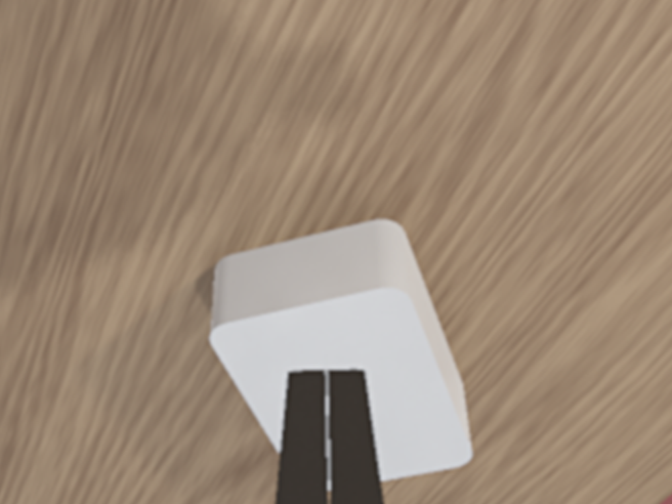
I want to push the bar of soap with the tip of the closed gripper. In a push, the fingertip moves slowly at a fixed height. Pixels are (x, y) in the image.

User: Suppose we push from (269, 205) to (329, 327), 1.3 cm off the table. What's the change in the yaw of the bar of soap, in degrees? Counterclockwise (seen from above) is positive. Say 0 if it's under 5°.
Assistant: 0

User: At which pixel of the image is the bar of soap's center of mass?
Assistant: (347, 366)

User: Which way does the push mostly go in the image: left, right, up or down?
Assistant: down
